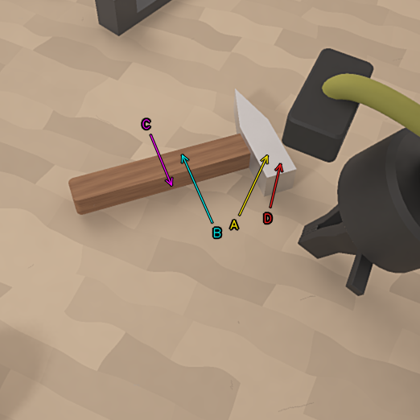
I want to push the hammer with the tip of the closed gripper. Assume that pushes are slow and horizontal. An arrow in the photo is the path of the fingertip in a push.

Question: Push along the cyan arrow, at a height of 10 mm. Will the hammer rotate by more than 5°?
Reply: Yes.
